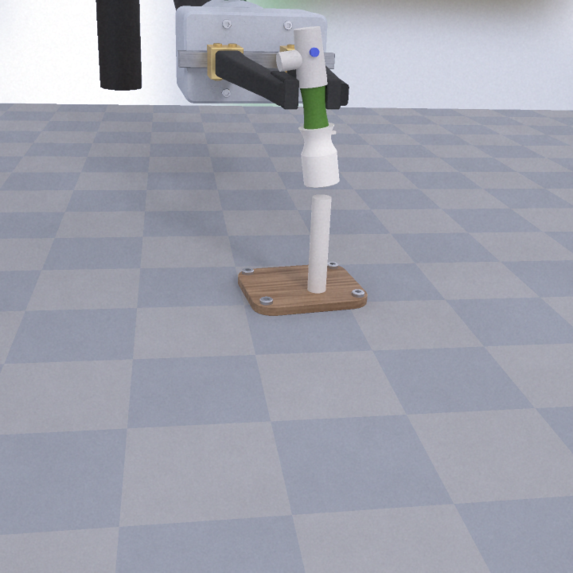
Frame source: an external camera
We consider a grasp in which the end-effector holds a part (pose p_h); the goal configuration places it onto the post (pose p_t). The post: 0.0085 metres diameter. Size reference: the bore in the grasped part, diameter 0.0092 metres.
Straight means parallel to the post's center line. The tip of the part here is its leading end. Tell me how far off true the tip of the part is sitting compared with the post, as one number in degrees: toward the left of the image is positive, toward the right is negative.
-9°
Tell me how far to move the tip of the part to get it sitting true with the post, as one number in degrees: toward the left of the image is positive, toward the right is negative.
9°
